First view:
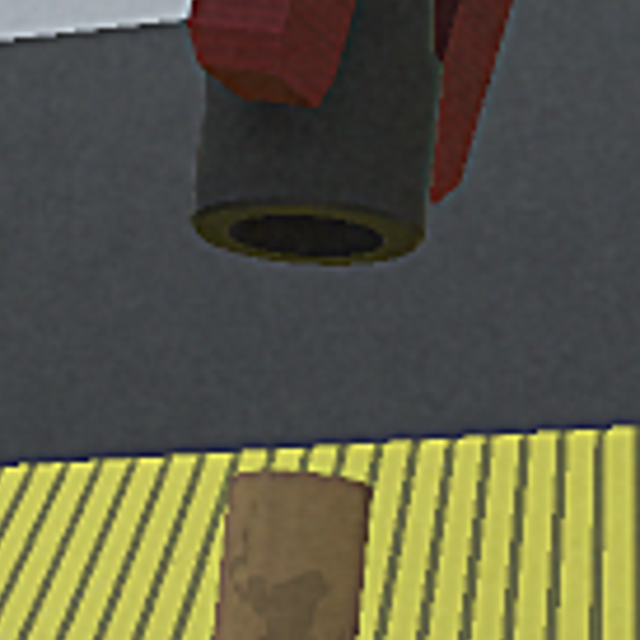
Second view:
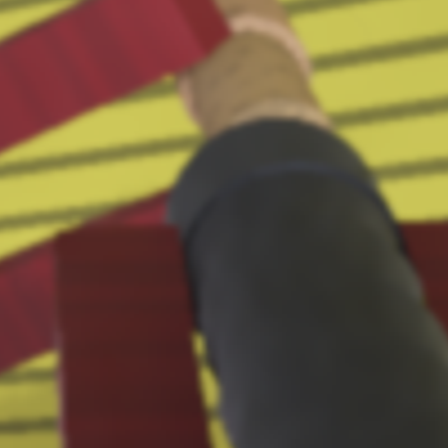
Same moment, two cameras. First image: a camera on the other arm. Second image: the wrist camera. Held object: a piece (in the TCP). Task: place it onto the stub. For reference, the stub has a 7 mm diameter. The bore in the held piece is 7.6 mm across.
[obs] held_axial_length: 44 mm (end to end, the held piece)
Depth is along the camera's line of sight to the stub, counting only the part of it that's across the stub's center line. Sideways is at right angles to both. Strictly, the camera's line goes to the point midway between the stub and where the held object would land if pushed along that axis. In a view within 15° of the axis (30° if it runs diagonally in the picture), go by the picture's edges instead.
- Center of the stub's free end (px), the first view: [300, 483]
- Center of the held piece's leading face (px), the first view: [305, 236]
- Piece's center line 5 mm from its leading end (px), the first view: [316, 134]
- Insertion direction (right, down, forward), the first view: [-0.11, 0.99, -0.03]
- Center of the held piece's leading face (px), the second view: [272, 218]
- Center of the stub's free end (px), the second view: [278, 158]
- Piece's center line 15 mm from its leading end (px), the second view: [310, 318]
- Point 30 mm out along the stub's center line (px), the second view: [356, 346]
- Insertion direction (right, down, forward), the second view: [0.03, -0.34, 0.94]
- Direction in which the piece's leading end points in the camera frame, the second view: [0.03, -0.35, 0.94]
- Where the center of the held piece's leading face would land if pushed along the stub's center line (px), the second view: [247, 154]
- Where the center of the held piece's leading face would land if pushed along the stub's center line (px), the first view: [281, 477]

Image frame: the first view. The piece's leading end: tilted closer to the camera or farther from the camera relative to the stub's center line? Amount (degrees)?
0 degrees

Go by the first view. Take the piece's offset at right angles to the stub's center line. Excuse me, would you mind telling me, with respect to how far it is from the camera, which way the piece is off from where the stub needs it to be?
Too near the camera

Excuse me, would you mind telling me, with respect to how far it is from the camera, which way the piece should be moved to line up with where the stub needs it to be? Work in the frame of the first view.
Farther from the camera
